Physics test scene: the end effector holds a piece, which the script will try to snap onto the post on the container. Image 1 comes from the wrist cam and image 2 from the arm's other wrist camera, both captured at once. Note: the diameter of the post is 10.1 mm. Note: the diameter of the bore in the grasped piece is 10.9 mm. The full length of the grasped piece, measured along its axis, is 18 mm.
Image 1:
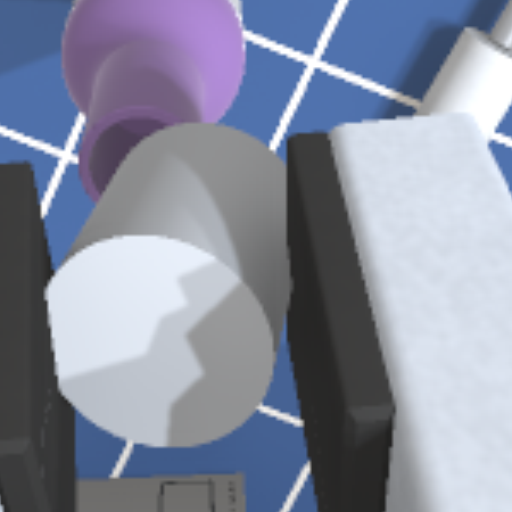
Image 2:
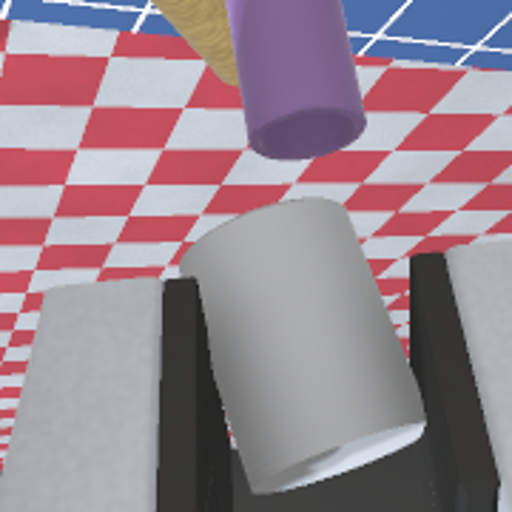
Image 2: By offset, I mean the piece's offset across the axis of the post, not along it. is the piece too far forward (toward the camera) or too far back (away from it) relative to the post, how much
too far forward, 0.6 mm
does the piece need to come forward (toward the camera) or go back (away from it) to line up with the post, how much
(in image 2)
back, 0.6 mm
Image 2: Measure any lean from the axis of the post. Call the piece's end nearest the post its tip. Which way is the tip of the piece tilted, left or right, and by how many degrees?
Left, 10 degrees
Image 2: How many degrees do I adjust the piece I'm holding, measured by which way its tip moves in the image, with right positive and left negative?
10°
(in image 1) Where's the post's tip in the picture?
(140, 166)
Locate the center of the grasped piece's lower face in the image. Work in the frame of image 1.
(206, 212)
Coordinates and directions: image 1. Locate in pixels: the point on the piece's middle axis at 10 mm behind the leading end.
(180, 277)
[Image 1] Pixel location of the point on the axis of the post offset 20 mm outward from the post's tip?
(128, 283)
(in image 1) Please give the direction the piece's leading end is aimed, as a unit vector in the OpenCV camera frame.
[0.25, -0.32, 0.91]
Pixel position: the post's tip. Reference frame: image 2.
(307, 135)
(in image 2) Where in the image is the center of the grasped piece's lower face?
(262, 239)
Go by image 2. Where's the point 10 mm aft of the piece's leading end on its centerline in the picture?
(304, 354)
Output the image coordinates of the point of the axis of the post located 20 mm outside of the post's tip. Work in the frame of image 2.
(350, 367)
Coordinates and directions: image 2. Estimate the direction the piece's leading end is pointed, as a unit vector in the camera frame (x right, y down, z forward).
[-0.32, -0.87, 0.38]
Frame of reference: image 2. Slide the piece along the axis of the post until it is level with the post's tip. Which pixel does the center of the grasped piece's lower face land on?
(247, 143)
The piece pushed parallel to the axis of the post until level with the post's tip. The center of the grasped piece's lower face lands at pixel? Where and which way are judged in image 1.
(205, 167)
